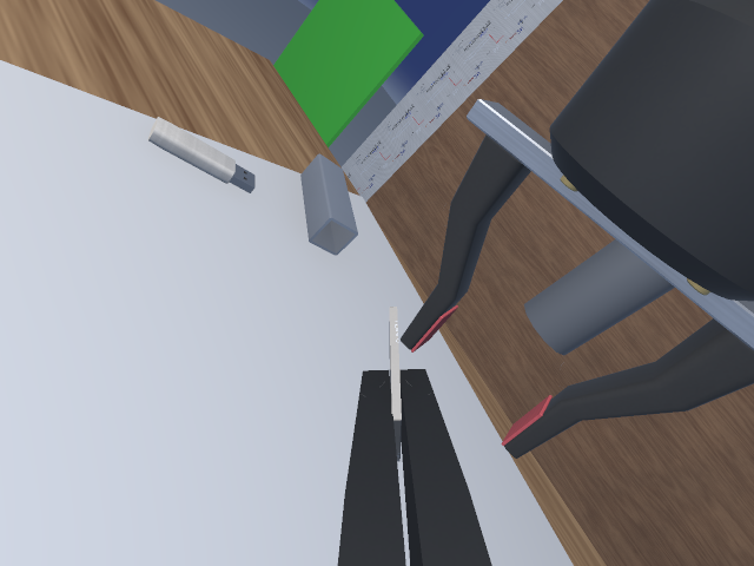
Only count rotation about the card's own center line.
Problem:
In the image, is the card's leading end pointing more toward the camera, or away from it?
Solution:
Away
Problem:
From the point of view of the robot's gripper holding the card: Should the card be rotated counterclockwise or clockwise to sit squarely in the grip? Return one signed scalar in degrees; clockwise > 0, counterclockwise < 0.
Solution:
1
